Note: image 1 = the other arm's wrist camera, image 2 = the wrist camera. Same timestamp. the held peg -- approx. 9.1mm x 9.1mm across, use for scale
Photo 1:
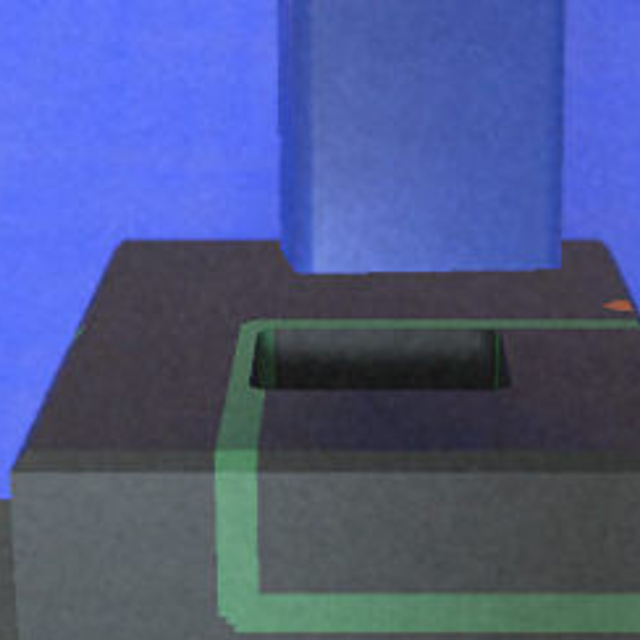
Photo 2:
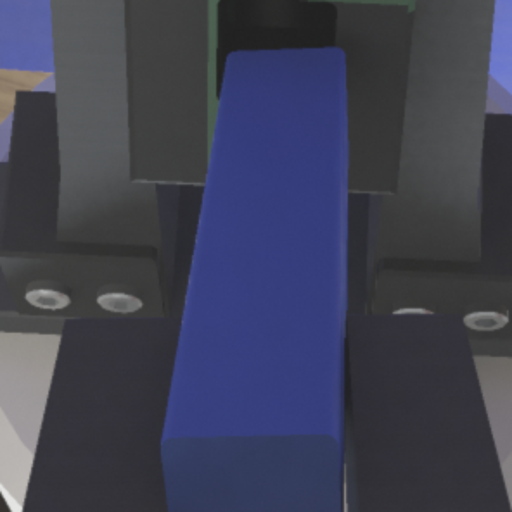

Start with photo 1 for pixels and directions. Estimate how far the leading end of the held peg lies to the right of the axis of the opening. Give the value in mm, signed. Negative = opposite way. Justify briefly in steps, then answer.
Tip at [415, 257], opening at [379, 357]
Gap along the axis ≈ 4.2 mm
Pushed straight in, it lands at [414, 371]
Its miss has a component of 35.0 px right
Scale that way ≈ 27.41 px/mm
Offset = 35.0 / 27.41 = 1.3 mm
Answer: 1.3

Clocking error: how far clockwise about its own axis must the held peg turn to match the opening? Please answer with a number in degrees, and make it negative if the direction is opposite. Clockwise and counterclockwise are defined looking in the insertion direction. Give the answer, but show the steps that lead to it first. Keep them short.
Across its tip, its midline runs from [286, 259] to [542, 255]
Matched to the opening, that would run from [286, 257] to [544, 256]
So it's rolled about 5° counterclockwise
Answer: 5

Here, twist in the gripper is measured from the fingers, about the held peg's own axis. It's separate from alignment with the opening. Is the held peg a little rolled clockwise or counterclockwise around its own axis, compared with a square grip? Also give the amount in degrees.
counterclockwise, 3°

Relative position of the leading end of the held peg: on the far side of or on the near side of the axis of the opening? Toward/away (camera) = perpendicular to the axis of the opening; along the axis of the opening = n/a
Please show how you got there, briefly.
Photo 1: tip at [415, 257], opening at [379, 357]
Photo 2: tip at [288, 105], opening at [275, 54]
Let g be the gap along the axis, d the offset away from photo 1's camera, and s the offset to the right in photo 1
s ≈ 1.3 mm
In photo 1 it looks 3.5 mm out along the axis: 0.97 g + 0.24 d = 3.5
In photo 2 it looks 3.8 mm out along the axis: 0.47 g - 0.88 d - 0.03 s = 3.8
Solving: g = 4.1 mm, d = -2.2 mm
Answer: near side

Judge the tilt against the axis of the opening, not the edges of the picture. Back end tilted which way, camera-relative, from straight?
Away from the camera.

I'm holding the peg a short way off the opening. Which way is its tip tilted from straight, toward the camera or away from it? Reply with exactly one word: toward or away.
toward
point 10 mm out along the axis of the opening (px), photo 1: [380, 81]
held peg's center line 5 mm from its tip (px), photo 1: [415, 112]
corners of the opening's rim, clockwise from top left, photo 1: [257, 328], [499, 328], [513, 390], [247, 390]
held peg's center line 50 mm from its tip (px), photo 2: [255, 493]
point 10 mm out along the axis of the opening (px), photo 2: [270, 118]
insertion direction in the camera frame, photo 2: [0.04, -0.67, 0.74]
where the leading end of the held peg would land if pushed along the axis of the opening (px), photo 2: [290, 78]
